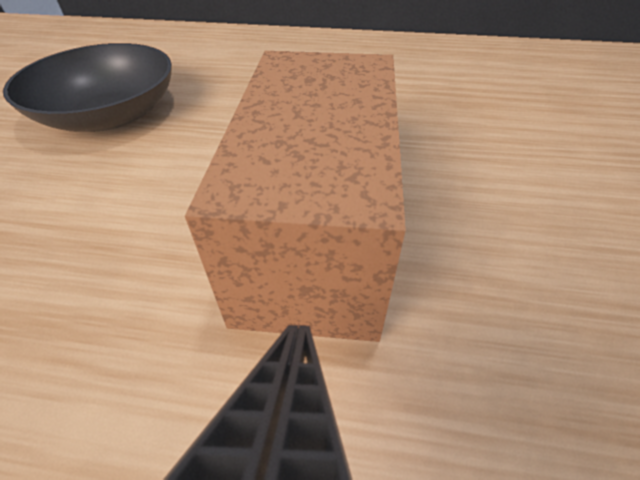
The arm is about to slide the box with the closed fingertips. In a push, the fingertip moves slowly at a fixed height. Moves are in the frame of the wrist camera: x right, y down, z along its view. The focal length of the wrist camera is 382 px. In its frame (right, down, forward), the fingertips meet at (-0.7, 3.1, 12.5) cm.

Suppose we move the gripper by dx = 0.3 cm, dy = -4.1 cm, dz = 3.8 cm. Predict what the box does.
It slides along with almost no turn.
